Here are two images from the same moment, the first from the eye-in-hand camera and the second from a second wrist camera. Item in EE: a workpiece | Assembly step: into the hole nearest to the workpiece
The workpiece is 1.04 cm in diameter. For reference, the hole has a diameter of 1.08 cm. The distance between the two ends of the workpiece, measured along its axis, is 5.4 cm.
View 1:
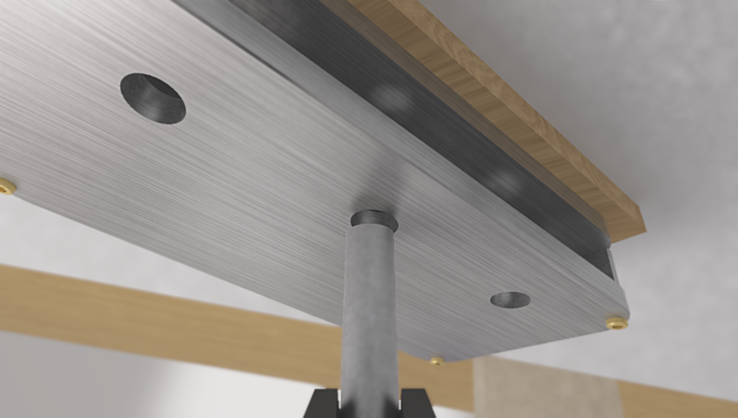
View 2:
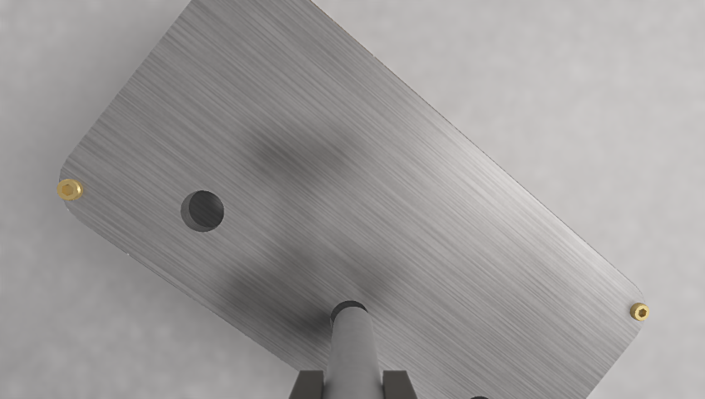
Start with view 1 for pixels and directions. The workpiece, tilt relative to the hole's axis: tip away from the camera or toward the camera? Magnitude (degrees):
5° toward
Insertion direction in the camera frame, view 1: [0.12, -0.80, 0.59]
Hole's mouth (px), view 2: [349, 319]
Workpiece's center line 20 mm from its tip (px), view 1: [369, 328]
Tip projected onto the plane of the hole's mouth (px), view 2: [351, 320]
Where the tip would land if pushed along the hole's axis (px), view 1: [371, 222]
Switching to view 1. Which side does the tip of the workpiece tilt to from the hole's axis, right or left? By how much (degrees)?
7° left
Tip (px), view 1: [369, 235]
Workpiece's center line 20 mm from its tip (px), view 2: [353, 356]
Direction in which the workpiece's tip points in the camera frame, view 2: [0.00, -0.01, 1.00]
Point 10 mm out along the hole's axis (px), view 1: [368, 263]
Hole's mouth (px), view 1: [374, 224]
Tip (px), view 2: [353, 326]
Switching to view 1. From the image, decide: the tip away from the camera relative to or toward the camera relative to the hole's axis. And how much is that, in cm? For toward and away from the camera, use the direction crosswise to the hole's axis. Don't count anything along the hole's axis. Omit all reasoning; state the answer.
0.0 cm
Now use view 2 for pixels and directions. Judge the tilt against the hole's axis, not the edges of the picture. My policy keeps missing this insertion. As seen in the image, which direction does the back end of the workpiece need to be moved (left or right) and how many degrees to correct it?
Right, 5 degrees
